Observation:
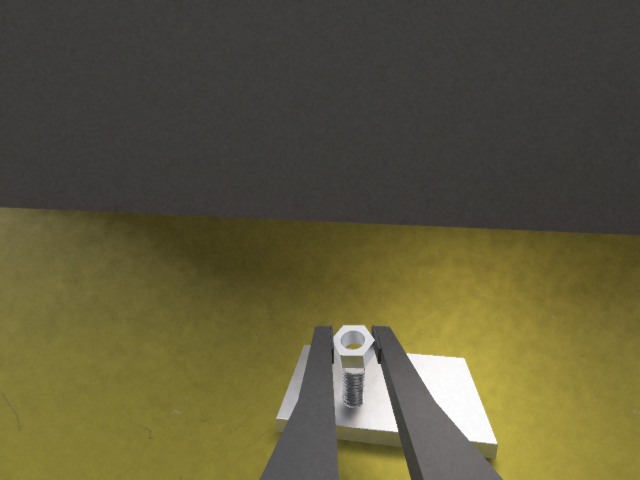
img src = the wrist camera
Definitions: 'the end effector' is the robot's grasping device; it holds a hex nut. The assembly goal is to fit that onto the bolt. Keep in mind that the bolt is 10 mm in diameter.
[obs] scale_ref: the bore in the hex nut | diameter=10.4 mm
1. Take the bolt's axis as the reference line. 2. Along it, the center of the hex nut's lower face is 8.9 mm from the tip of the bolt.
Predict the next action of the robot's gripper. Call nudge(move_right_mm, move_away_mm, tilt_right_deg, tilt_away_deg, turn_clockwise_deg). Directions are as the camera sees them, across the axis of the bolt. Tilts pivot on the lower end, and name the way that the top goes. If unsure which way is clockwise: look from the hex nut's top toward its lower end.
nudge(0.0, 2.6, 6, 20, 0)
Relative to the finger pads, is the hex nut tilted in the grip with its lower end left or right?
right
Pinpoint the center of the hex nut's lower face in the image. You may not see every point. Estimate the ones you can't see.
(354, 352)
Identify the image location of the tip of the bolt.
(354, 367)
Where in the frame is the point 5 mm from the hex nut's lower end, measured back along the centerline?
(353, 345)
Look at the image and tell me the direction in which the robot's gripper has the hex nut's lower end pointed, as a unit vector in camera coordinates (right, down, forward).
[0.14, 0.82, 0.55]
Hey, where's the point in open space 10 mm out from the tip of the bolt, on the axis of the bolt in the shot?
(354, 347)
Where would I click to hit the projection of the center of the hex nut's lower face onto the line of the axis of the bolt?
(354, 349)
